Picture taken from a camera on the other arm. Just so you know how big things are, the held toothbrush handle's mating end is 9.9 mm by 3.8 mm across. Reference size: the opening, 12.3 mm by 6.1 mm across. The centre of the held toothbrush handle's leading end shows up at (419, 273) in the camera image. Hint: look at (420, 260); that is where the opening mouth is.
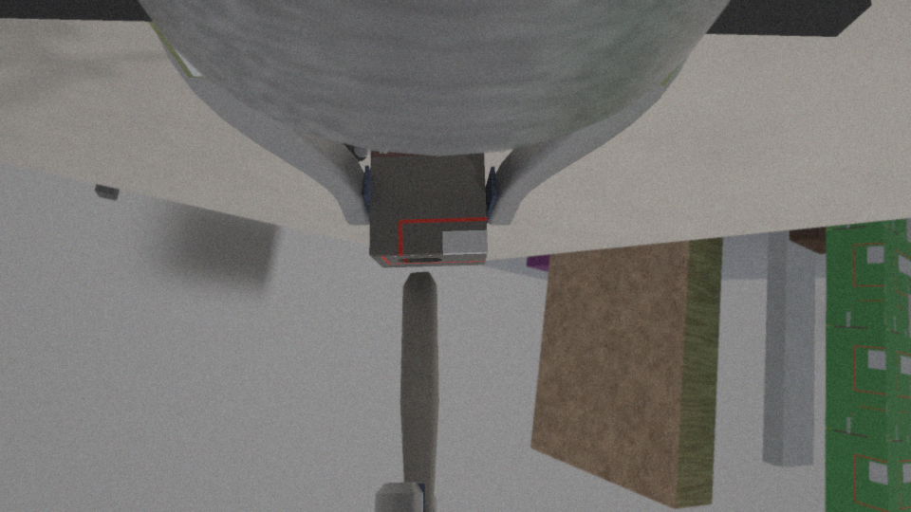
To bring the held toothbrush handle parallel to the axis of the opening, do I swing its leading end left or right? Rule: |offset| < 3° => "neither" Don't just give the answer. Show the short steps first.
Leading end at (419, 273)
50 mm back along its center line: (419, 458)
If it were straight, that would be at (421, 455)
The difference has a component of 2.0 px left
At about 3.92 px/mm, that's 2.0 / 3.92 = 0.5 mm
Its tail end leans asin(0.5 / 50) = 1° that way, so its leading end points right
Answer: neither

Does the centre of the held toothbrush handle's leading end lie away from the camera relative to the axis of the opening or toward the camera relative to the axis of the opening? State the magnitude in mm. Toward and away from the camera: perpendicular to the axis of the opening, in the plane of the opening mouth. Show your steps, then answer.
Leading end at (419, 273), opening at (420, 260)
Gap along the axis ≈ 2.5 mm
Pushed straight in, it lands at (419, 265)
Its miss has a component of 5.2 px away from the camera
Scale that way ≈ 0.62 px/mm
Offset = 5.2 / 0.62 = 8.4 mm
Answer: Away, 8.4 mm

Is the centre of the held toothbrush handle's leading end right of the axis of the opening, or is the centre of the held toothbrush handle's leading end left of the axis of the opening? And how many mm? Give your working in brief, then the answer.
Leading end at (419, 273), opening at (420, 260)
Gap along the axis ≈ 2.5 mm
Pushed straight in, it lands at (419, 265)
Its miss has a component of 0.2 px left
Scale that way ≈ 3.52 px/mm
Offset = 0.2 / 3.52 = 0.1 mm
Answer: Left, 0.1 mm

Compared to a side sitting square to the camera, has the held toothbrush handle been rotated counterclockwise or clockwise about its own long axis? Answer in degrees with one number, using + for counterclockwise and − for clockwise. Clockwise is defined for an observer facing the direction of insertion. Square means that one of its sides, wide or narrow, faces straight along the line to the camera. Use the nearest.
+9

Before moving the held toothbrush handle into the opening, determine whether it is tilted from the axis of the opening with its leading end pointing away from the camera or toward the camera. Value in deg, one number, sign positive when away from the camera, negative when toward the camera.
+20
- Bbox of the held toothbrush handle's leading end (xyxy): [409, 271, 430, 276]
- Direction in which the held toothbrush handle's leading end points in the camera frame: [-0.03, -0.86, 0.50]
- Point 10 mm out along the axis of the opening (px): (420, 296)
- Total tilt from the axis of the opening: 20°
